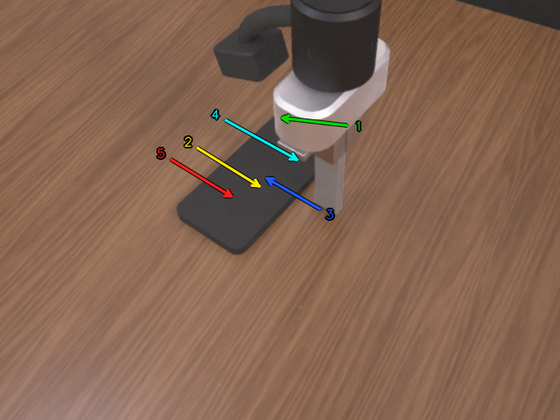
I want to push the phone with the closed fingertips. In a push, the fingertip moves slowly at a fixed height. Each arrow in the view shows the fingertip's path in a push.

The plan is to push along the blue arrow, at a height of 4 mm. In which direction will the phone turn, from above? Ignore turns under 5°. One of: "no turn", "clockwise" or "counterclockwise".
no turn
